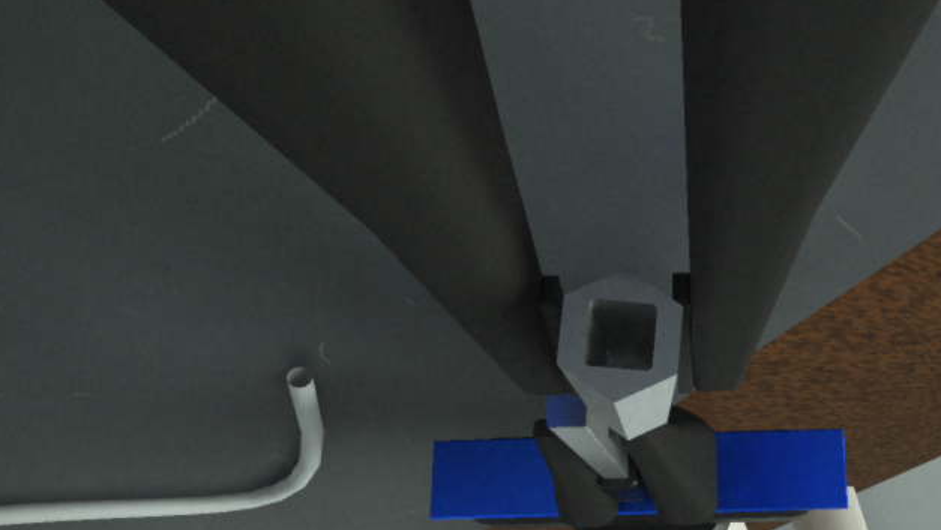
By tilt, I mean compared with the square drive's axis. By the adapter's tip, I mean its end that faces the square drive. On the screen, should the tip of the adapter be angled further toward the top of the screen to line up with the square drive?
No

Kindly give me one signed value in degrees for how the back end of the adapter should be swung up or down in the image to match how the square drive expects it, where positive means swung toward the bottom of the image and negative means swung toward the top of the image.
-5°

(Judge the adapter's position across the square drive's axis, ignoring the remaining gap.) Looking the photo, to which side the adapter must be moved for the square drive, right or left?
Left

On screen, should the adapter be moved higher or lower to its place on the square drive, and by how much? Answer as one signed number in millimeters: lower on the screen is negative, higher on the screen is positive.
-1.4 mm

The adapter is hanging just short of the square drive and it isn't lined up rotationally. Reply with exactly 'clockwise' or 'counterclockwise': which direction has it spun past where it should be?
clockwise

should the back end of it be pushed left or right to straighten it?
left

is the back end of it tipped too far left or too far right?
right
